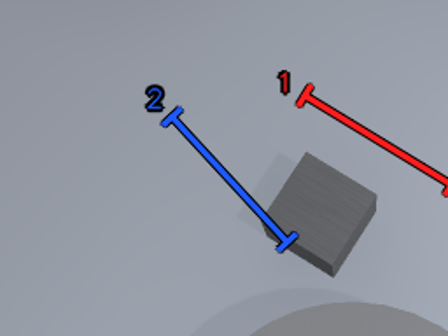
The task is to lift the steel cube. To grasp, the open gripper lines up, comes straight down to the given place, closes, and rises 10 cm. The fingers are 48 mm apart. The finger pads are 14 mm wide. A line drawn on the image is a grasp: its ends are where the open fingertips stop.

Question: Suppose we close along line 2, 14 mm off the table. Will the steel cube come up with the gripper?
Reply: No
